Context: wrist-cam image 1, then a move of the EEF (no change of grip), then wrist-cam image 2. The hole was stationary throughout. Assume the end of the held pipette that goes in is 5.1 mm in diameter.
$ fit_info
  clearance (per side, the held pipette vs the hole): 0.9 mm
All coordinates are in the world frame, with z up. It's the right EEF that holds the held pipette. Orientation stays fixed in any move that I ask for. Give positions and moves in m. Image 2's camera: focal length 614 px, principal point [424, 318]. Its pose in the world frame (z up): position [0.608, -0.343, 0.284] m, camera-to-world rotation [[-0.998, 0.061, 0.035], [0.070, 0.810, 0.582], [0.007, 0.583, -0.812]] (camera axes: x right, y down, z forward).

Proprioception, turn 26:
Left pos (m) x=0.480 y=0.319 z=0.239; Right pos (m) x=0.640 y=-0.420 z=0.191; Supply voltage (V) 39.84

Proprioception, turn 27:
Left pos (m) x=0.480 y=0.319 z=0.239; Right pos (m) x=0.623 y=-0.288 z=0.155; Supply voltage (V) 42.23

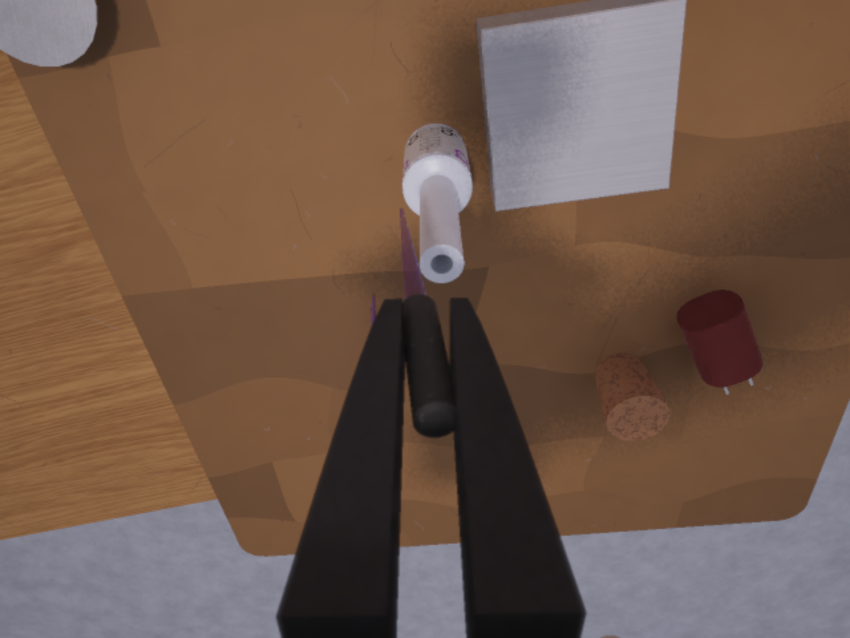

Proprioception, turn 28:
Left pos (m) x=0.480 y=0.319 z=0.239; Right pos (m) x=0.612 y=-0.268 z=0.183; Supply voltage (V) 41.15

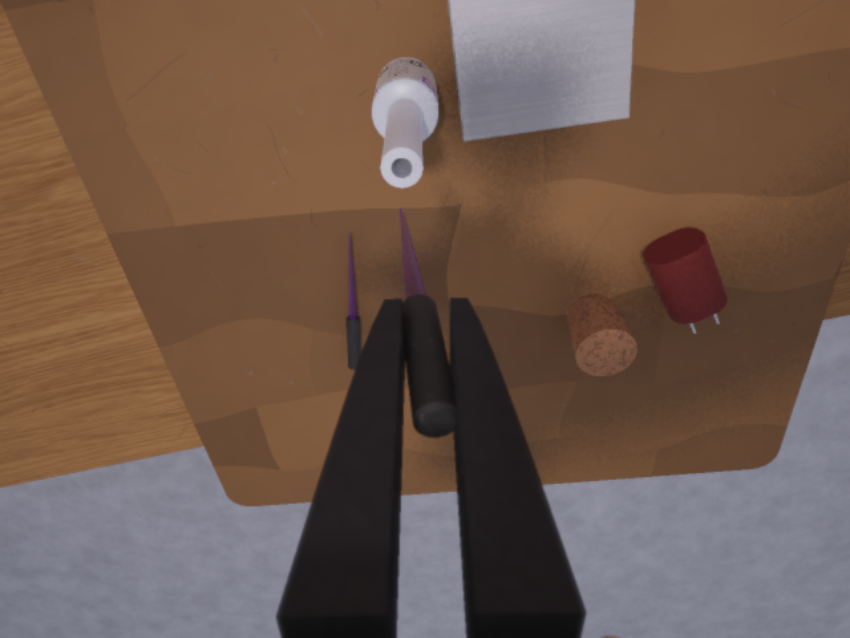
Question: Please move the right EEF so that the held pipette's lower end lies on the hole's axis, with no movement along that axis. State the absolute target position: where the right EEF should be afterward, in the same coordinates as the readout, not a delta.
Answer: x=0.613 y=-0.268 z=0.183

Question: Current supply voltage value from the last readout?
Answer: 41.15 V

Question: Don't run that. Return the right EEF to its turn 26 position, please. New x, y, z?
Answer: x=0.640 y=-0.420 z=0.191
